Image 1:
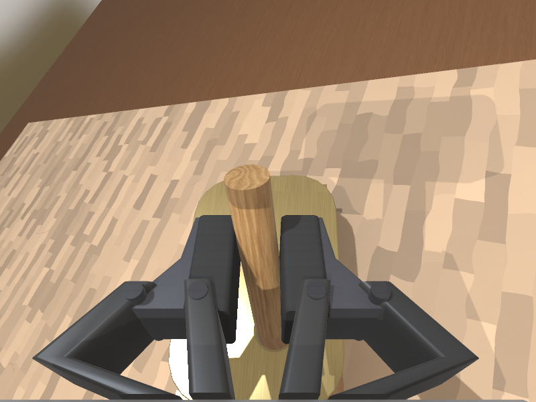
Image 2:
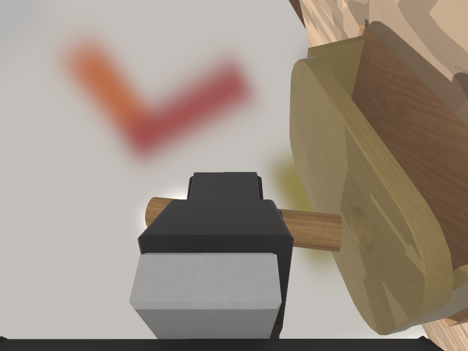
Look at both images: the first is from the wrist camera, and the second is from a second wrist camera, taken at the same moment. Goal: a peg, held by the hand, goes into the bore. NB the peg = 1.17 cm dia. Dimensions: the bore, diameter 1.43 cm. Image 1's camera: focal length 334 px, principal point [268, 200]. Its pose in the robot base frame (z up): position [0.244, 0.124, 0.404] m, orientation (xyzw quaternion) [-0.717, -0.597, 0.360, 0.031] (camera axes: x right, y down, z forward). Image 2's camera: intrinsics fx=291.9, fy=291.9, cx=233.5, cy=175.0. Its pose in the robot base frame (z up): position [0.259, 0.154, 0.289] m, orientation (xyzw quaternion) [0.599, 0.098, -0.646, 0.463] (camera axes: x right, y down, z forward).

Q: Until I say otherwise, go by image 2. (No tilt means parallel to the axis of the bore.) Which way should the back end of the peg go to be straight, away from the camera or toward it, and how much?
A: Toward the camera, 8 degrees.

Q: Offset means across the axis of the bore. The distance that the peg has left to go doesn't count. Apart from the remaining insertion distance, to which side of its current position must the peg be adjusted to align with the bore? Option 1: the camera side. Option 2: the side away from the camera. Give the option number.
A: 1

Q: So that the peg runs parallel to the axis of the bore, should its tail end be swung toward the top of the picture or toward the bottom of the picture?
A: Down
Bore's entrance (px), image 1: [274, 329]
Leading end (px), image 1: [270, 323]
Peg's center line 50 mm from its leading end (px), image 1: [253, 218]
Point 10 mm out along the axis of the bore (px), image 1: [271, 323]
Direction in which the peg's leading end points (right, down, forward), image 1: [0.10, 0.80, 0.60]
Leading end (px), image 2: [339, 233]
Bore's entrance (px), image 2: [360, 229]
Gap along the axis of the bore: 6.6 mm
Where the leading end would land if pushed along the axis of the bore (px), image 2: [359, 228]
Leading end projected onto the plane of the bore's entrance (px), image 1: [273, 327]

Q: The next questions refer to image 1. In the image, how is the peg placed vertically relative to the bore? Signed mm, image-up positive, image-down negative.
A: +0.6 mm

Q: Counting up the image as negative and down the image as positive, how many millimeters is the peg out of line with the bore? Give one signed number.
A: -0.6 mm
